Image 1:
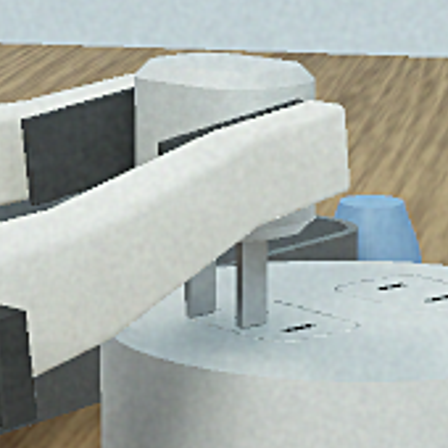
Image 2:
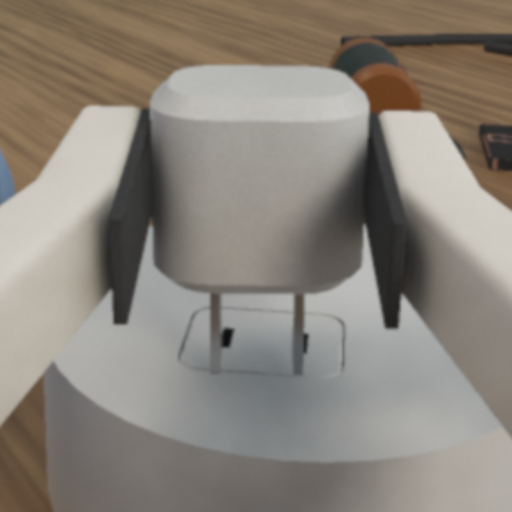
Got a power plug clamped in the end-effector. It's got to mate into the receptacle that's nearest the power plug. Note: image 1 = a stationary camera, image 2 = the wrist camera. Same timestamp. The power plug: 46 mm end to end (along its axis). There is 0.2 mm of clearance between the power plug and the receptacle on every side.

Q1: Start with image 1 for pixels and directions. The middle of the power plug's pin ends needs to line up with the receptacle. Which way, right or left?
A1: Right
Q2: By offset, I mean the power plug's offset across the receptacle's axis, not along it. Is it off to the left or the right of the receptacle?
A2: left
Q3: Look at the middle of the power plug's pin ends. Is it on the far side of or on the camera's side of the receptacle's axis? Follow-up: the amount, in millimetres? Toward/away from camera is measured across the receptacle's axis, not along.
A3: Camera's side, 7 mm
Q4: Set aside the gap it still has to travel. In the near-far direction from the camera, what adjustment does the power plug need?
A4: Move it farther from the camera.
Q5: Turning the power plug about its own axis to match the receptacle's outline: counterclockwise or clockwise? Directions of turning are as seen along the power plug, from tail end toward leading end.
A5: Clockwise
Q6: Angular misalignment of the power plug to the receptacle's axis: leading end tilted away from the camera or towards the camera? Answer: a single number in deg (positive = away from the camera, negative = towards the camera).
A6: -1
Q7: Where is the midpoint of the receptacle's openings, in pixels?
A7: [275, 321]
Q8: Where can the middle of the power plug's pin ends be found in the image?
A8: [226, 320]
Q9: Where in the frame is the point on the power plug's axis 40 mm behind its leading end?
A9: [224, 95]
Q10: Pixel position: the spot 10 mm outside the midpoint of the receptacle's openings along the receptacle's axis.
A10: [275, 267]
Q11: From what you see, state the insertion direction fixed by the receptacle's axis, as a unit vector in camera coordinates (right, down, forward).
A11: [-0.02, 0.96, 0.28]
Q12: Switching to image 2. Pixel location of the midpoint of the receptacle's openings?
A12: [264, 340]
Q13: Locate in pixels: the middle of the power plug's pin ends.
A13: [256, 365]
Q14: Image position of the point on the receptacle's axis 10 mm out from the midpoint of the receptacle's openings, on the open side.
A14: [265, 285]
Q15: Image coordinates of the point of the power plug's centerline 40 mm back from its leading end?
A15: [259, 119]
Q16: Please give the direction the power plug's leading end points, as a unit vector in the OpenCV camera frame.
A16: [-0.01, 0.97, 0.25]
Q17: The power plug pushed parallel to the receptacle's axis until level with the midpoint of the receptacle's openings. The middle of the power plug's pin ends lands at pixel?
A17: [256, 376]
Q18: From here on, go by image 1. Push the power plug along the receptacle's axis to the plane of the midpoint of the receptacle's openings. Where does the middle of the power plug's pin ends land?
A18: [226, 331]
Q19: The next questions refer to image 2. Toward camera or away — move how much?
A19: 11 mm away from the camera.
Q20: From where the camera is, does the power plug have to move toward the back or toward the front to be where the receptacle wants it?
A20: back
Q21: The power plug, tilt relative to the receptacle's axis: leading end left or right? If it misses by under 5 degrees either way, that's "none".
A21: none
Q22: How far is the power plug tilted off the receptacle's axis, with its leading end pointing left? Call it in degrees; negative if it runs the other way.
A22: -1
